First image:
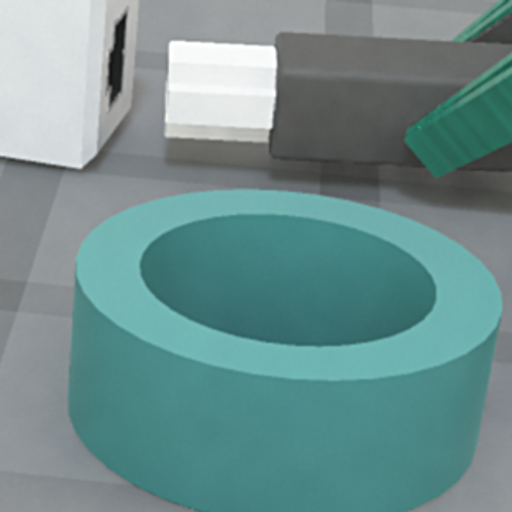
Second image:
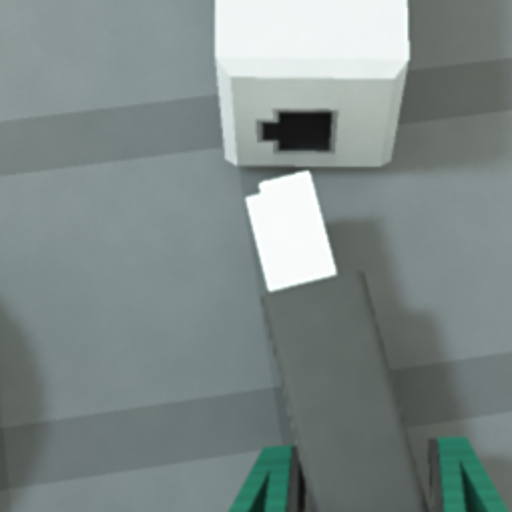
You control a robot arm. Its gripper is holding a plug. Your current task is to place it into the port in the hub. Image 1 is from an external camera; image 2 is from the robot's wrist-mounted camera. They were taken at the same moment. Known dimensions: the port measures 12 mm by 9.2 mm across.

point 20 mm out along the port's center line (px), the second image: (305, 272)
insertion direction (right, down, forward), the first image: [-0.96, -0.18, 0.21]
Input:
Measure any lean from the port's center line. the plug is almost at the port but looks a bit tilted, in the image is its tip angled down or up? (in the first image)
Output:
its tip is angled down.
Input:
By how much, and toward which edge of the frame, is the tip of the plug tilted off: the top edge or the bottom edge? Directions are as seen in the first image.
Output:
5° toward the bottom edge
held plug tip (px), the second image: (288, 193)
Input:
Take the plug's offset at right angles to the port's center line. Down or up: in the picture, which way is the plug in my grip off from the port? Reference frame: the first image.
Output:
down
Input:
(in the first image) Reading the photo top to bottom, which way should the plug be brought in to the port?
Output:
Toward the top
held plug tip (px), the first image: (166, 89)
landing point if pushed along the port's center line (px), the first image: (112, 80)
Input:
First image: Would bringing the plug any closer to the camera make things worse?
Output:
Yes
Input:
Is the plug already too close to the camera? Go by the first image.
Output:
Yes
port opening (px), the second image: (304, 131)
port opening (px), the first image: (117, 59)
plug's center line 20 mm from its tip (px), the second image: (324, 332)
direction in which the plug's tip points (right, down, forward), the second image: [-0.25, -0.93, 0.27]
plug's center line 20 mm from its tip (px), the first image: (308, 96)
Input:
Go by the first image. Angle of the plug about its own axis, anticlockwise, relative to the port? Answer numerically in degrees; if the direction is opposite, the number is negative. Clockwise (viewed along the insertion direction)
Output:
6
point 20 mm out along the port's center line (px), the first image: (255, 79)
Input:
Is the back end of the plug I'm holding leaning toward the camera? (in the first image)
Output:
No.
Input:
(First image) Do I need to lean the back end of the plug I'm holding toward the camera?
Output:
Yes.
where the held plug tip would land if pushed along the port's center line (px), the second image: (287, 139)
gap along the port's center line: 7.9 mm
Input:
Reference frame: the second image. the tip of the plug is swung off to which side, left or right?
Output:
left
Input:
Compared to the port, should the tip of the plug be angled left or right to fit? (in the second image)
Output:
Right.
